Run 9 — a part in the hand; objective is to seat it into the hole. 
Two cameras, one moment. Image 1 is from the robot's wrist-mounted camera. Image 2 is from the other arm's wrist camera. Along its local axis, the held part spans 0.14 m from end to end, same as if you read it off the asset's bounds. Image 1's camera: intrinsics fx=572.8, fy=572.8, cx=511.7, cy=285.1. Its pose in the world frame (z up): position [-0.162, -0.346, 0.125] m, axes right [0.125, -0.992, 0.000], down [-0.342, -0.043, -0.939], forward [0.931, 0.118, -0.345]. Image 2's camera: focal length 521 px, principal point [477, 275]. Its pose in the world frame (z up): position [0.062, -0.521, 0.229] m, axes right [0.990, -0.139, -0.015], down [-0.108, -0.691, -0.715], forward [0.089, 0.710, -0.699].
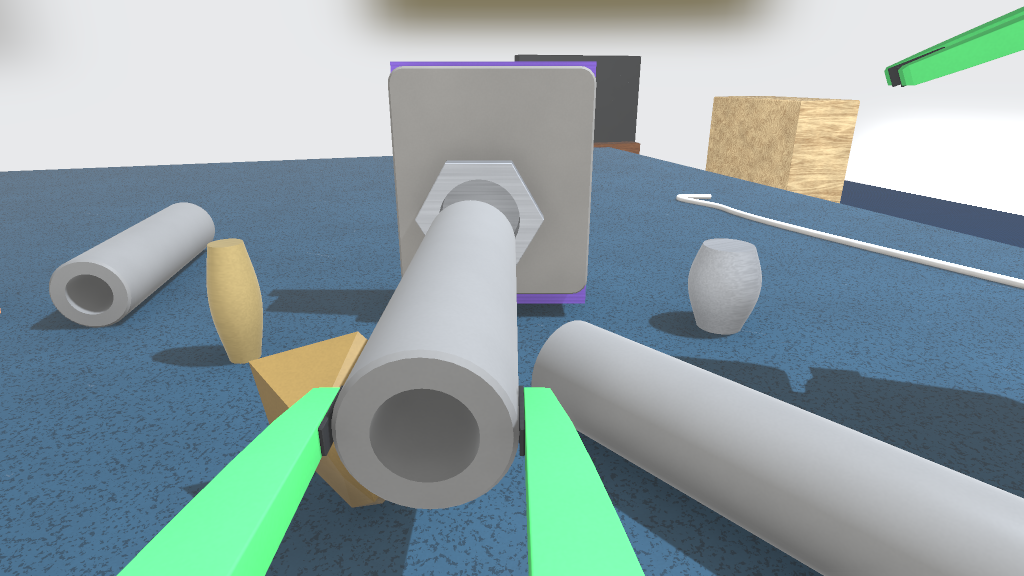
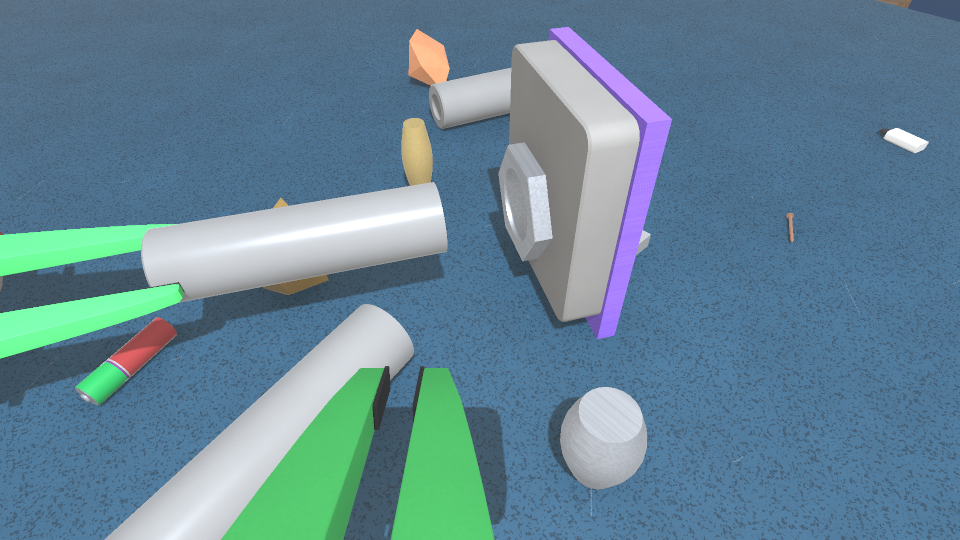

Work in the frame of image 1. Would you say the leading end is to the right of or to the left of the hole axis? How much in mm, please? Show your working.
Leading end at [471, 243], hole at [479, 220]
Gap along the axis ≈ 42.1 mm
Pushed straight in, it lands at [477, 220]
Its miss has a component of 2.2 px to the left
Scale that way ≈ 2.01 px/mm
Offset = 2.2 / 2.01 = 1.1 mm
=> Left, 1.1 mm

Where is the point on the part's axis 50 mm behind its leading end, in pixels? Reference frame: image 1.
[461, 283]

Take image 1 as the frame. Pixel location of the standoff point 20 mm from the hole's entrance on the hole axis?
[477, 230]

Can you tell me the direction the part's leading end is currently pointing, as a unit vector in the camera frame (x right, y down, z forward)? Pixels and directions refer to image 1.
[0.00, -0.34, 0.94]

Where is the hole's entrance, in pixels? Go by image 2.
[515, 204]

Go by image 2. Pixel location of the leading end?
[439, 217]

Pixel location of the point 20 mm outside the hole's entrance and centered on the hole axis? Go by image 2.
[479, 211]

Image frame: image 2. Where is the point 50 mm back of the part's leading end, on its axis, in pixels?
[344, 234]

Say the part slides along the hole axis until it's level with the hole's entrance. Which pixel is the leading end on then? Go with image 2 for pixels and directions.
[514, 204]
